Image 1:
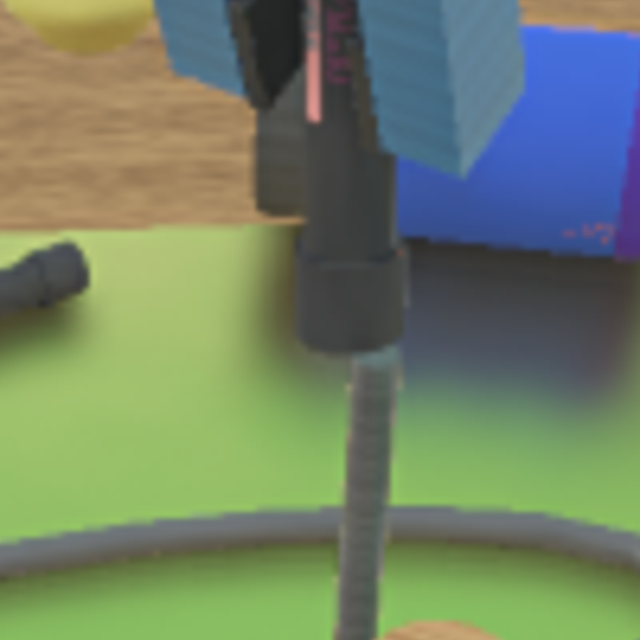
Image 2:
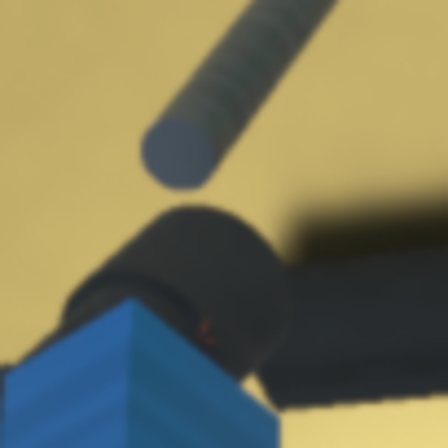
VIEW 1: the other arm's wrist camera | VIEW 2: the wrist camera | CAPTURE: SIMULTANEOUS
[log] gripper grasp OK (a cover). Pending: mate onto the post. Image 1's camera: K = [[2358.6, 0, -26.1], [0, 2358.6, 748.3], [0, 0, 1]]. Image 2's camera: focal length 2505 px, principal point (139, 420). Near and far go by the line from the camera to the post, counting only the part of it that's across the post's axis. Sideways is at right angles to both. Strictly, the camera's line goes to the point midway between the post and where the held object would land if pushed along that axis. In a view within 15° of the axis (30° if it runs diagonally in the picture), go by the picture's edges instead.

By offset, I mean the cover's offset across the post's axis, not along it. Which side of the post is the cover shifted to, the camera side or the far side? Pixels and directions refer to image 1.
The camera side, 6.6 mm.
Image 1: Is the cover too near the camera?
Yes
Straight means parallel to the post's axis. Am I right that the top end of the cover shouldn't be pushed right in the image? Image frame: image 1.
No
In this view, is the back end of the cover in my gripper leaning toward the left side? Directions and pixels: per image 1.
Yes
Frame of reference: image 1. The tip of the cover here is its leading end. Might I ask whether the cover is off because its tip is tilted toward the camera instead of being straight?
Yes
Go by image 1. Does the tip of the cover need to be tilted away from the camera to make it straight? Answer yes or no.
yes
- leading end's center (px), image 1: (349, 333)
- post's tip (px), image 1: (376, 354)
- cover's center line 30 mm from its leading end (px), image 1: (350, 65)
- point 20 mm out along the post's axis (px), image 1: (388, 198)
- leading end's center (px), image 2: (214, 284)
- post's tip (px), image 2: (177, 155)
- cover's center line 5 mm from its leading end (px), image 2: (179, 317)
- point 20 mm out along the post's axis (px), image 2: (74, 292)
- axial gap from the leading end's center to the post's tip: 7.0 mm
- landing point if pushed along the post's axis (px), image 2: (246, 236)
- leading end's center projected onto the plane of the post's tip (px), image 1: (346, 385)
